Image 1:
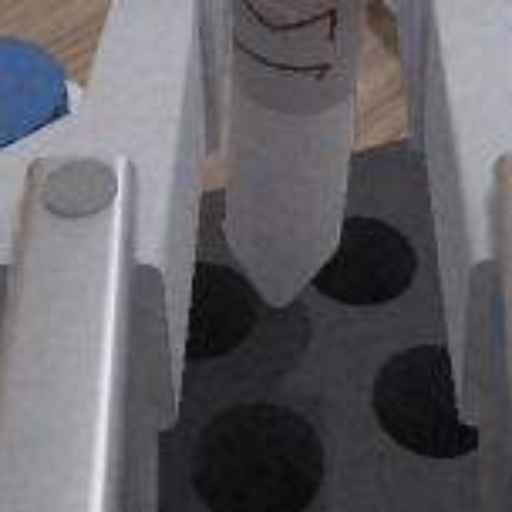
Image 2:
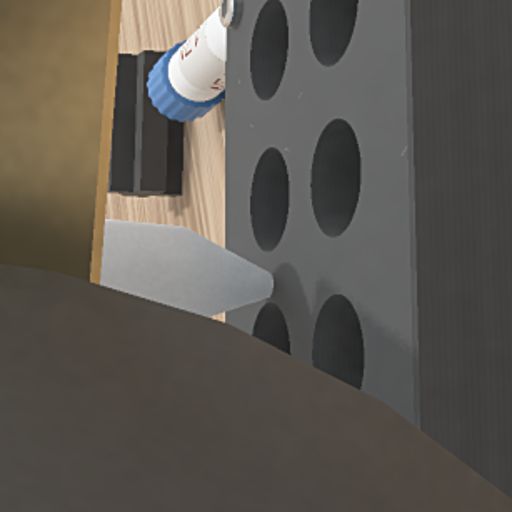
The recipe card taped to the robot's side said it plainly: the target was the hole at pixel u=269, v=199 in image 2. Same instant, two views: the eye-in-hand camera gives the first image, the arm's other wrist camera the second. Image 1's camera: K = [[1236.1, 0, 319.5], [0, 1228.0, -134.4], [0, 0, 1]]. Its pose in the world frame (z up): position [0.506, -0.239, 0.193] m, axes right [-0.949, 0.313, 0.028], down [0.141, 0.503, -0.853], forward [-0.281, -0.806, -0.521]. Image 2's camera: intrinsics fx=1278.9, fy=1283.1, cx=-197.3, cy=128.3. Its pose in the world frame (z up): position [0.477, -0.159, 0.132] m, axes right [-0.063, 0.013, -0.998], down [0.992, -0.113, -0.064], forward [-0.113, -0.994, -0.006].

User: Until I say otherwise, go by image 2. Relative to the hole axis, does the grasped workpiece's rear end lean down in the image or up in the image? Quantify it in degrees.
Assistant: 2° up
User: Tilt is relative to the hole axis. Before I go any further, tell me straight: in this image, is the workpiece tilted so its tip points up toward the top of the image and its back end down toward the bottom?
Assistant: No
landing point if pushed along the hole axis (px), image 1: (277, 301)
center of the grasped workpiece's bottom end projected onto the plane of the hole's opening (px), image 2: (276, 285)
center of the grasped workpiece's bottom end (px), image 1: (277, 295)
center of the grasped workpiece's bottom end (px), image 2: (268, 285)
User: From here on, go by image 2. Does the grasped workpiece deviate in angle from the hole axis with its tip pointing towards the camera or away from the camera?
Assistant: away
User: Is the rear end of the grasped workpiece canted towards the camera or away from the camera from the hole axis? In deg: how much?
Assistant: 2° towards
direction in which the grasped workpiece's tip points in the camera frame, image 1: [-0.07, 0.84, 0.54]
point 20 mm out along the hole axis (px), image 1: (367, 149)
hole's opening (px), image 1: (359, 259)
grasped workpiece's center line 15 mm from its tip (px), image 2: (163, 275)
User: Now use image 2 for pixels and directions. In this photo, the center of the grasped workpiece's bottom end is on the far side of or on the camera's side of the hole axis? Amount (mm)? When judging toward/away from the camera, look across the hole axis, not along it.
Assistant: 4 mm to the camera's side
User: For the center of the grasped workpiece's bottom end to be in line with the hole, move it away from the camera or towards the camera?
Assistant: away
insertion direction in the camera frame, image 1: [-0.03, 0.85, 0.52]
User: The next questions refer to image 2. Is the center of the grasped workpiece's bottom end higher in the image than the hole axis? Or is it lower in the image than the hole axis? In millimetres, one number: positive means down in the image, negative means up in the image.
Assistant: 12
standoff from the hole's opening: 1 mm
